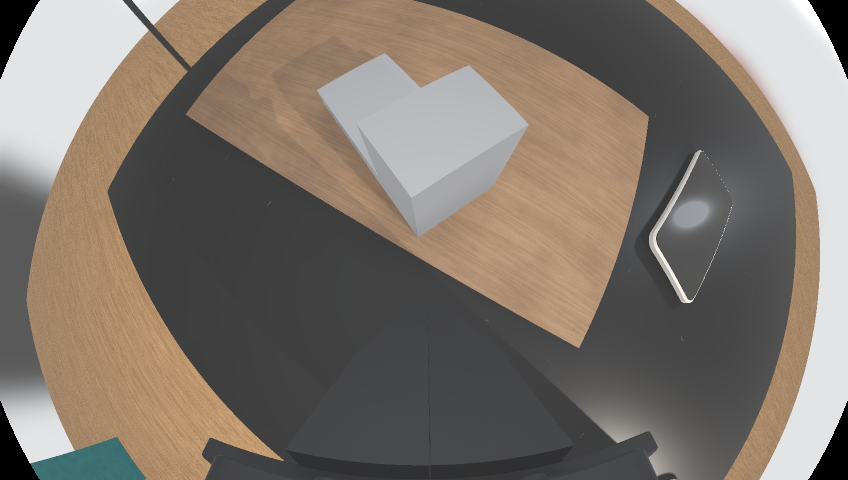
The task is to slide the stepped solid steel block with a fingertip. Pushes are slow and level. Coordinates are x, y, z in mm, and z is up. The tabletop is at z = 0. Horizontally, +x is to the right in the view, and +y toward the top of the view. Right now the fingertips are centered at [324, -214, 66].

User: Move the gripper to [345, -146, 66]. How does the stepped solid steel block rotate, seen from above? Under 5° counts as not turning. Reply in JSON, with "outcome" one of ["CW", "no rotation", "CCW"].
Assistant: {"outcome": "CCW"}

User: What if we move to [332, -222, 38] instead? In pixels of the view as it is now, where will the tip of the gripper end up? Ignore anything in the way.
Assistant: [446, 329]

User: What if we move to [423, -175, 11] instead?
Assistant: [587, 238]

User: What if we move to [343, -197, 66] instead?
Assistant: [482, 270]

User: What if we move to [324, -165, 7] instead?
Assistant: [427, 223]
